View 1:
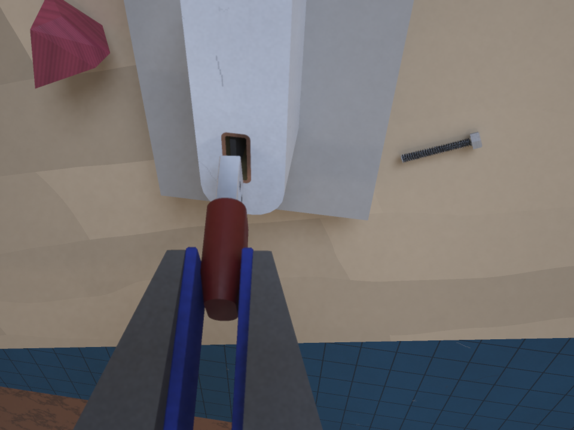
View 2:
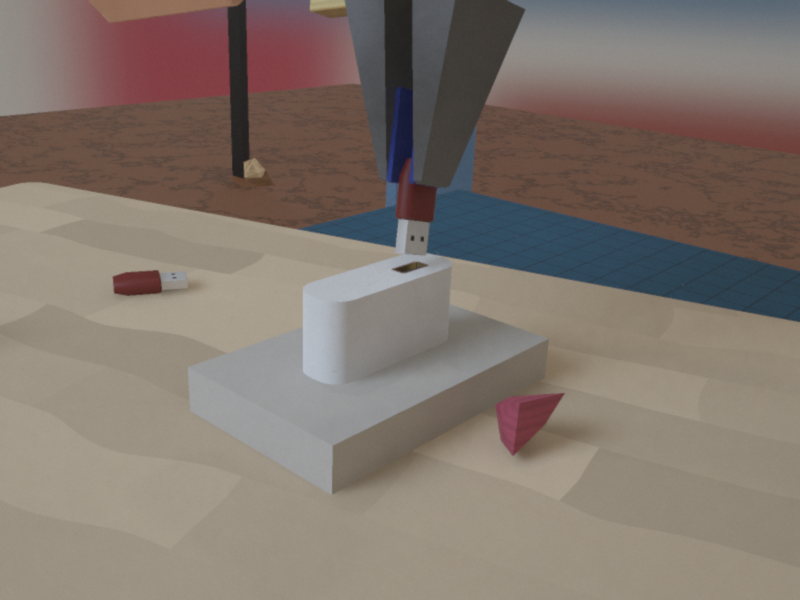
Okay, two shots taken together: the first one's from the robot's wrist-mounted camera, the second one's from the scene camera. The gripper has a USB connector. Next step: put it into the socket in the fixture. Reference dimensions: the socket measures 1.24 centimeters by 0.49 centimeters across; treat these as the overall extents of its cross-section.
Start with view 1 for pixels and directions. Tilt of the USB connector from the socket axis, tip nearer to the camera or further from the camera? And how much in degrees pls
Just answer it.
nearer, 12°
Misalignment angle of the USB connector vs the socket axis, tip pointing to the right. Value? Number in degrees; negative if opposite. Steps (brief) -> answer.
Tip at (232, 171)
30 mm back along its center line: (222, 297)
If it were straight, that would be at (195, 274)
The difference has a component of 33.6 px to the right
At about 5.39 px/mm, that's 33.6 / 5.39 = 6.2 mm
Its tail end leans asin(6.2 / 30) = 12° that way, so its tip points to the left
So: -12
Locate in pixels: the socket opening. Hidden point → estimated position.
(236, 158)
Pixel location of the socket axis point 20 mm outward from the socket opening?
(215, 218)
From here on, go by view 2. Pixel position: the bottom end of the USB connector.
(410, 254)
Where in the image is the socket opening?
(410, 267)
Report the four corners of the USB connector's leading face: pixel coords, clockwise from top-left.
(394, 252), (416, 254), (426, 255), (404, 254)
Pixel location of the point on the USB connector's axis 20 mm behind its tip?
(416, 197)
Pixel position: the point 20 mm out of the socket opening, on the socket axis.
(412, 212)
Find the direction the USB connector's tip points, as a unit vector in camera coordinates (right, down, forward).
[-0.10, 0.99, 0.08]
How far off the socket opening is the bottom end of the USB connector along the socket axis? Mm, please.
4.8 mm
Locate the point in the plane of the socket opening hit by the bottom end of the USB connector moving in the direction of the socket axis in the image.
(410, 267)
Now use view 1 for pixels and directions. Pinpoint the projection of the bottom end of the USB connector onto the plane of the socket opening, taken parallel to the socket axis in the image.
(236, 158)
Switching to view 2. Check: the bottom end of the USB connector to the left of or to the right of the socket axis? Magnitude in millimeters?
0.0 mm
